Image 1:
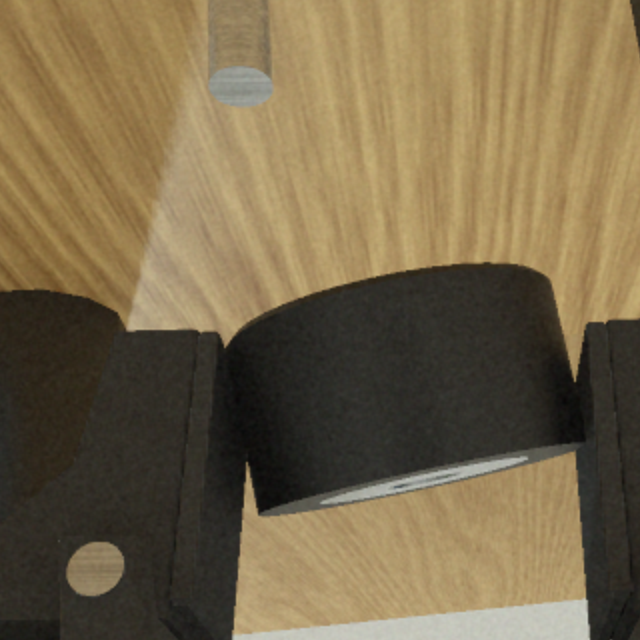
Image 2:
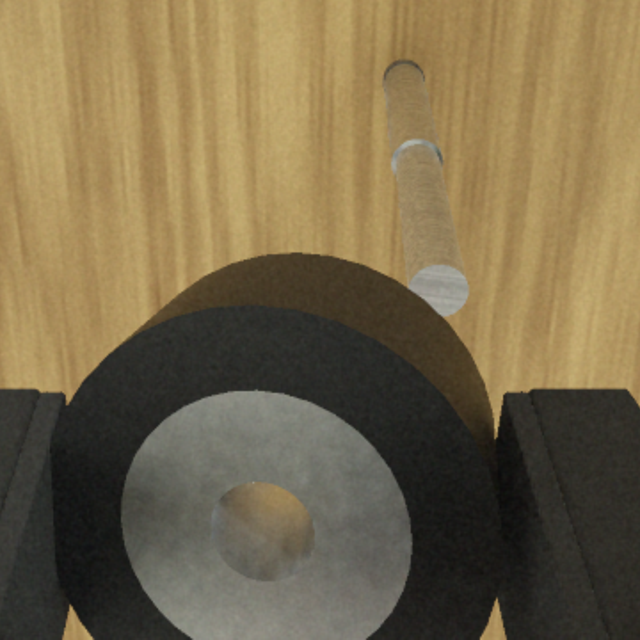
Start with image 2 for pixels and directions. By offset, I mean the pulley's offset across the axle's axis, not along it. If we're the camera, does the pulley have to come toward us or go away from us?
away from us

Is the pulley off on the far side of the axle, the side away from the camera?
No

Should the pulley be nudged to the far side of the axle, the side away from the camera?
Yes

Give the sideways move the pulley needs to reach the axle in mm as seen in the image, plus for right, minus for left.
+14 mm

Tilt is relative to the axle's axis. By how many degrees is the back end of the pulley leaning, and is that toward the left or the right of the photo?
6.0°, toward the left.

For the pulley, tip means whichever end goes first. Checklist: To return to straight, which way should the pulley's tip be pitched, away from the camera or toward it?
The tip should be pitched 13.8° toward the camera.
